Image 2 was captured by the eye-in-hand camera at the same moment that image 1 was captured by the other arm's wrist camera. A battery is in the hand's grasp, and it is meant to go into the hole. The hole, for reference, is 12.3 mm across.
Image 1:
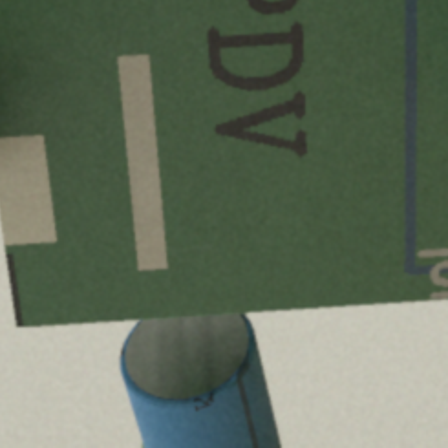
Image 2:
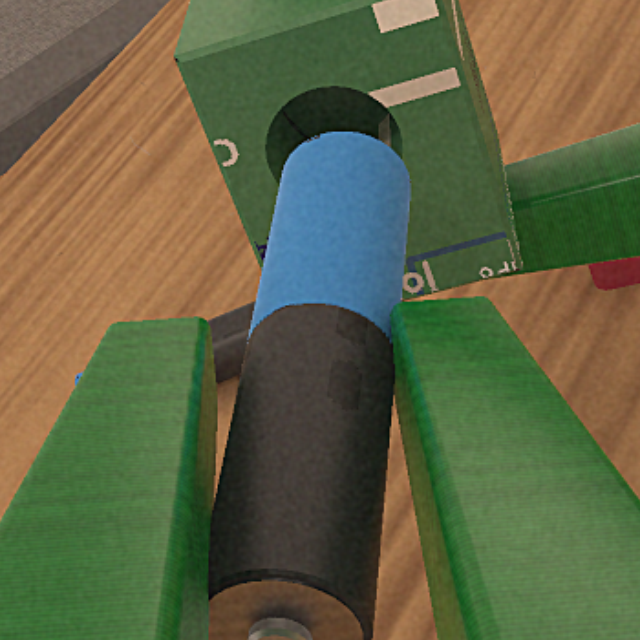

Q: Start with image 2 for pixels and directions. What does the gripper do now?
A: Tilt the battery's tail end 4.0 deg to the right and 8.8 deg nearer to the camera, pivoting on its leading end. Shift the battery 1 mm to the left and 3 mm further from the camera. Then slide it straight in.
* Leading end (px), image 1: (186, 346)
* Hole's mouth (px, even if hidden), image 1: (208, 198)
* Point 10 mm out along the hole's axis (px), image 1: (216, 305)
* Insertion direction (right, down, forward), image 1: [-0.04, -0.90, -0.43]
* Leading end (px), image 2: (346, 182)
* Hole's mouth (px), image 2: (334, 149)
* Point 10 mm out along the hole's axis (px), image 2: (331, 202)
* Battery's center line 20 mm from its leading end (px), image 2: (322, 349)
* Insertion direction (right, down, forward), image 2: [0.02, -0.51, 0.86]
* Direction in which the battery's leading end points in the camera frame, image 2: [0.09, -0.63, 0.77]
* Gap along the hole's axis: 12 mm
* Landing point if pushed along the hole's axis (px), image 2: (347, 120)
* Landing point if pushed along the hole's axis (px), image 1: (176, 218)
